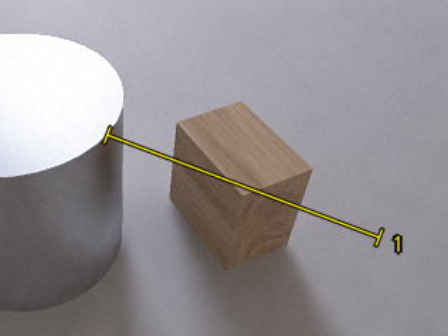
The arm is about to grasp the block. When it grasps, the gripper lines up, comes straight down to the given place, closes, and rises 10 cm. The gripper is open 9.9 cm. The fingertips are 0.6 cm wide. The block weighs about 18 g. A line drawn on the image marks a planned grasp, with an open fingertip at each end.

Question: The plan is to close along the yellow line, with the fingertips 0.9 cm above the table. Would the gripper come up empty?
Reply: Yes
